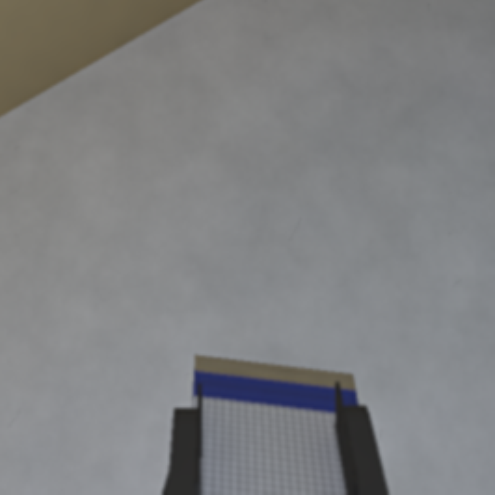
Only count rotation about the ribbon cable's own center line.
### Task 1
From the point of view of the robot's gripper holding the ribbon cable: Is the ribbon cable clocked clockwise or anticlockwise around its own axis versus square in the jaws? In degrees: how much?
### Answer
9 degrees clockwise

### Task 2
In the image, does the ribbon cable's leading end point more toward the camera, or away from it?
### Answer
Away
